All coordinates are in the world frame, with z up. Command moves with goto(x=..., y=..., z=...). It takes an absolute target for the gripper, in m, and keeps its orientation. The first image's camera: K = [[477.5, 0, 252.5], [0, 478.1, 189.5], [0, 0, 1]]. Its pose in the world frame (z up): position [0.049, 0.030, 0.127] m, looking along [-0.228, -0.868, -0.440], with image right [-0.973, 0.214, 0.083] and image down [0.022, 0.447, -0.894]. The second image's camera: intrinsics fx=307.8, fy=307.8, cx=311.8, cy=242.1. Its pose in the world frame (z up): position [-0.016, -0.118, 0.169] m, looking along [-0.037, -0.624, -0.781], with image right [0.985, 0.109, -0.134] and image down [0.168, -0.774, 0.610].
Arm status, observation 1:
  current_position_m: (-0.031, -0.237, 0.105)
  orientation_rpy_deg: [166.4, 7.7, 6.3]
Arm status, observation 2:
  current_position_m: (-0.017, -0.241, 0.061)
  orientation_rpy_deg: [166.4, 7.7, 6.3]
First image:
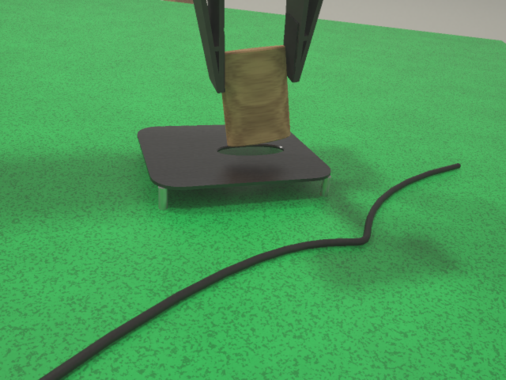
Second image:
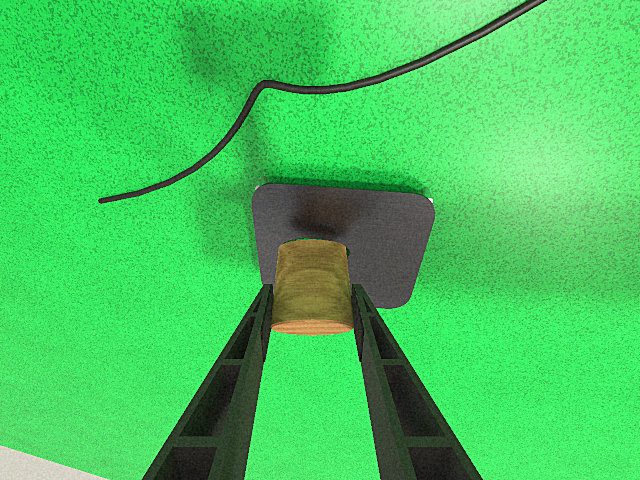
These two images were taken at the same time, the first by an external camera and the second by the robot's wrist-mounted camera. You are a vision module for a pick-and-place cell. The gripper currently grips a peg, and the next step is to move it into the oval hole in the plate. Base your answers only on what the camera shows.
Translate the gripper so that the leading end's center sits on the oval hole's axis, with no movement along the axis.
goto(x=-0.015, y=-0.252, z=0.061)
